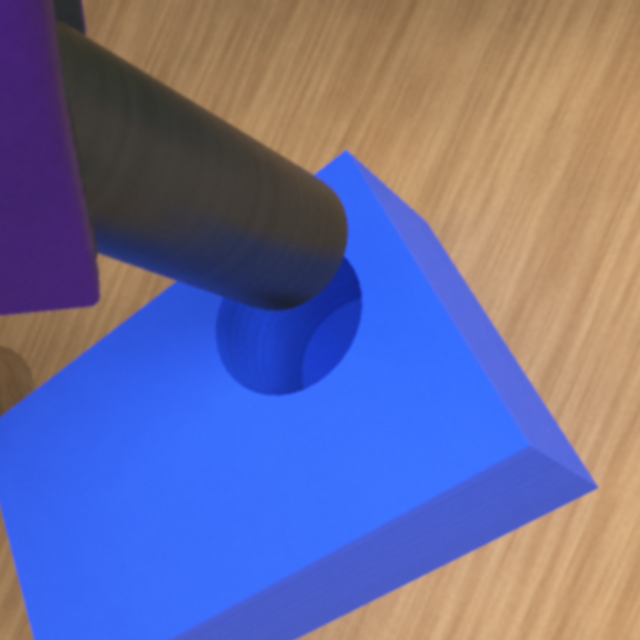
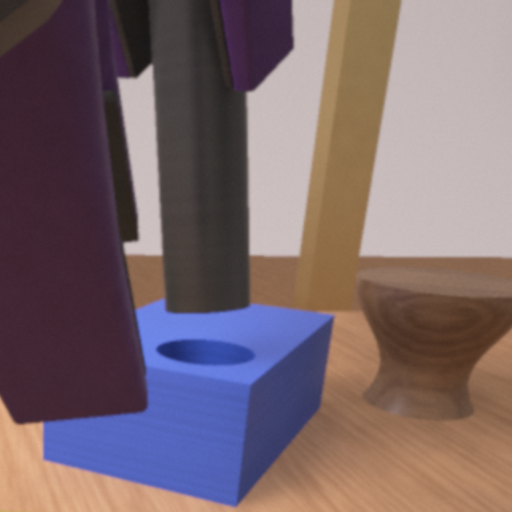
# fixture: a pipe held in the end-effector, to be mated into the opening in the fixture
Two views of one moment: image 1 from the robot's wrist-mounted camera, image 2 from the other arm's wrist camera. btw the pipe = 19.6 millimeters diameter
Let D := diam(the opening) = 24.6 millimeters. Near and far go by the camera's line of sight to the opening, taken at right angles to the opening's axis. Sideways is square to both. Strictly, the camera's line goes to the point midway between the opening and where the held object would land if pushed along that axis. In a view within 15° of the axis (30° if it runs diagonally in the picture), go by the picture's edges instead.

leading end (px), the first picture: (280, 241)
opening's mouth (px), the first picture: (284, 316)
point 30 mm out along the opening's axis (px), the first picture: (167, 247)
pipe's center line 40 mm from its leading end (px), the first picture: (103, 158)
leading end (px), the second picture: (207, 307)
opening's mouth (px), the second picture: (205, 351)
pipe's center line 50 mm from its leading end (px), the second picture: (199, 66)
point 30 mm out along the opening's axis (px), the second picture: (216, 225)
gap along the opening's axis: 12.7 mm
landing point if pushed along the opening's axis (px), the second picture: (202, 361)
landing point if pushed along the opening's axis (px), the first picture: (324, 271)
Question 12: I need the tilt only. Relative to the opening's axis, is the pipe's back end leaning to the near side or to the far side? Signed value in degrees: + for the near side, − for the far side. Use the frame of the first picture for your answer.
7
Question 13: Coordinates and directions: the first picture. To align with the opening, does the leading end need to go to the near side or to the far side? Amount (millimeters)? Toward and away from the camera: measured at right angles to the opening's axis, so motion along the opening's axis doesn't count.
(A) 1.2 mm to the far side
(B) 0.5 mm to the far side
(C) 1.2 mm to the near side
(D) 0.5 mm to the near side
A
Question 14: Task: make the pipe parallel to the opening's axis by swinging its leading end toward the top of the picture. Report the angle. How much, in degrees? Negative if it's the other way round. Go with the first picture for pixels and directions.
-5
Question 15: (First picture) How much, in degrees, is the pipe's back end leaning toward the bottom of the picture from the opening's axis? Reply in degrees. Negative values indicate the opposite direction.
5
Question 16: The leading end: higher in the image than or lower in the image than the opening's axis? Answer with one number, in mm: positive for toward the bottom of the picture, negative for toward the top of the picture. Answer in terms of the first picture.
-8.6
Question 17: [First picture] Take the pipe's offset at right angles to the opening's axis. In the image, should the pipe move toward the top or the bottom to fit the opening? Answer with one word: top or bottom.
bottom
